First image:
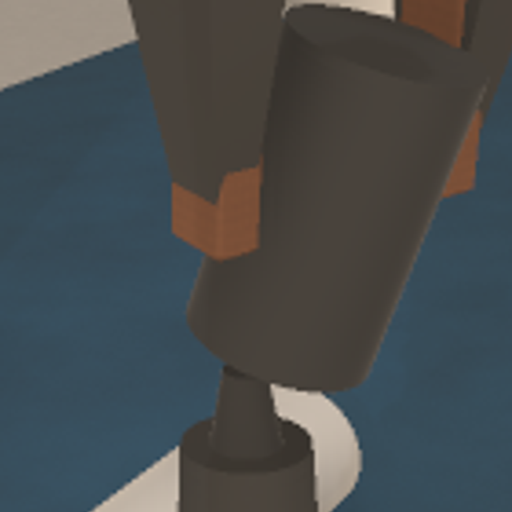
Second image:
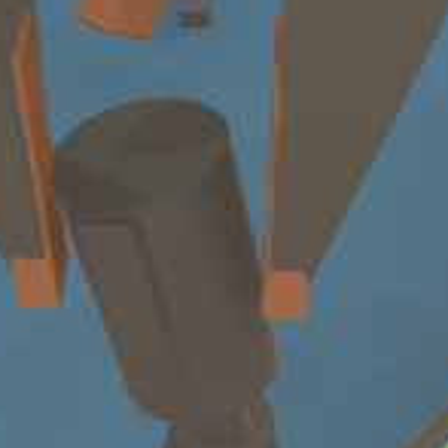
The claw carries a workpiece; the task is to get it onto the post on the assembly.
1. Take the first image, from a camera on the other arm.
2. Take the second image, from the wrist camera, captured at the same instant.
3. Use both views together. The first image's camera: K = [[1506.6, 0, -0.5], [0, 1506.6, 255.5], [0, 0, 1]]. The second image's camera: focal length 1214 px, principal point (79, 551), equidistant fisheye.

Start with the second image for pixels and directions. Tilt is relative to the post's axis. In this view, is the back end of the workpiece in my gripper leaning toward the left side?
Yes
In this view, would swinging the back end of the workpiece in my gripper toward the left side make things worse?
Yes
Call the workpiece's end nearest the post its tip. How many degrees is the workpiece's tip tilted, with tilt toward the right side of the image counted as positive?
11°
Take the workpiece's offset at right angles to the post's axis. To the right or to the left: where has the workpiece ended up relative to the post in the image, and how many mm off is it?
To the left, 2.7 mm
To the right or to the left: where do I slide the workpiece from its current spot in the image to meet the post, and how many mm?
To the right, 2.7 mm
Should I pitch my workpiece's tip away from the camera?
Yes.
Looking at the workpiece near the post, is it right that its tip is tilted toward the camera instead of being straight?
Yes
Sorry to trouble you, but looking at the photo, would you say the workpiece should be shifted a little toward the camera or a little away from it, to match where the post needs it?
toward
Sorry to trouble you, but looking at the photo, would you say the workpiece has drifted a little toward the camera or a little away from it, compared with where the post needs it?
away
